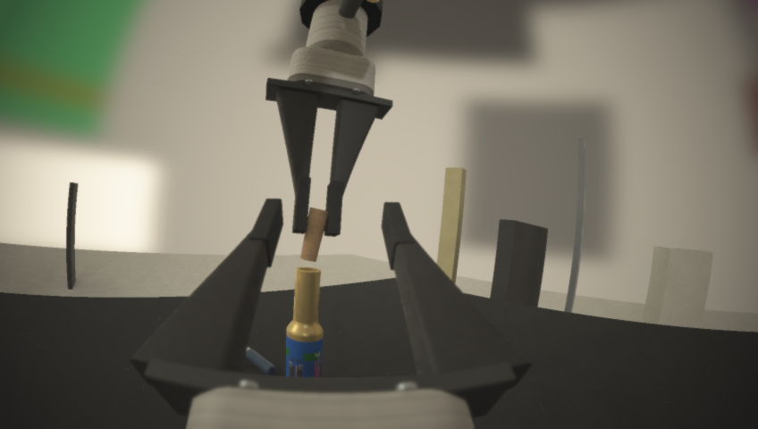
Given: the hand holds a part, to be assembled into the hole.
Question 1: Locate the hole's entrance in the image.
[308, 269]

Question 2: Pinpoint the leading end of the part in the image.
[308, 259]

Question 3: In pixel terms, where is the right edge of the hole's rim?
[317, 270]

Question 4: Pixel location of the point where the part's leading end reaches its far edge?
[308, 258]

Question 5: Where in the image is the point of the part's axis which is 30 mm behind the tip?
[318, 213]

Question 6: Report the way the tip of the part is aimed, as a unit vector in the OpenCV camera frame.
[-0.22, 0.97, -0.04]

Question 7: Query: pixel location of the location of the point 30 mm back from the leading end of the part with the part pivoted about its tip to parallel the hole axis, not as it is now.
[312, 212]

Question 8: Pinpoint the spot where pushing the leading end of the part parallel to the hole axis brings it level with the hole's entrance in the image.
[307, 268]

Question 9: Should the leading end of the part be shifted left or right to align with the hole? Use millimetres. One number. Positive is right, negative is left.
0.6

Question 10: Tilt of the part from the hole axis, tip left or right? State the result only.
Left

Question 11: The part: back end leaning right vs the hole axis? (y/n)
Yes

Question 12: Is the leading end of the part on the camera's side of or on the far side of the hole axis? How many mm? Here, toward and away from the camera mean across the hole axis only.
Hard to tell from this view: somewhere between 12.0 mm to the camera's side and 3.0 mm to the far side. A closer look or another angle would help.
